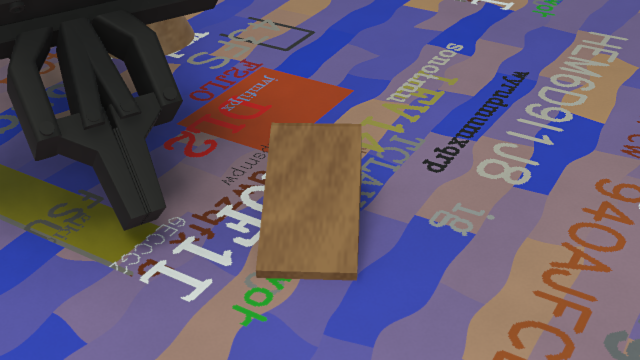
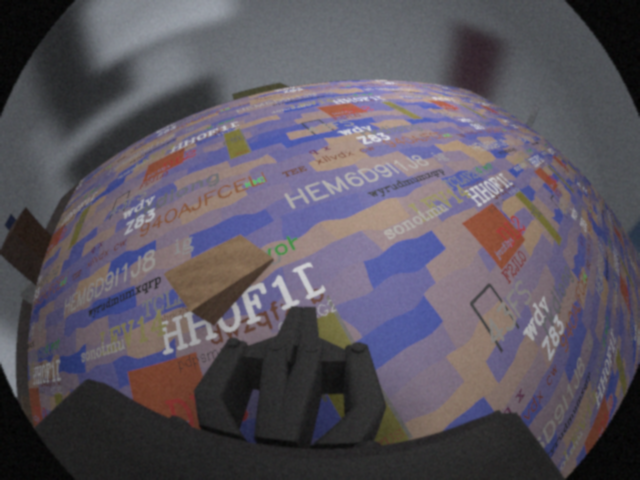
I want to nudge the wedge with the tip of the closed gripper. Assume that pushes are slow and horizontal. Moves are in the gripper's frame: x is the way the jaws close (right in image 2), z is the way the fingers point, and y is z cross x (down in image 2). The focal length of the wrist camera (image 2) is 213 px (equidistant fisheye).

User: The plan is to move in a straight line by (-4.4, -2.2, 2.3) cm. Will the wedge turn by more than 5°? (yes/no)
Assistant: yes

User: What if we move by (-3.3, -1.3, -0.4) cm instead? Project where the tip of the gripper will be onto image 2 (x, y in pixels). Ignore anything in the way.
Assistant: (233, 298)

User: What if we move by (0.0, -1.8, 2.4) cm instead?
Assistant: (306, 271)

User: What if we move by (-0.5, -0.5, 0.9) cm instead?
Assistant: (296, 304)

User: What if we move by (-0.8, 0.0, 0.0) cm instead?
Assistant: (287, 321)
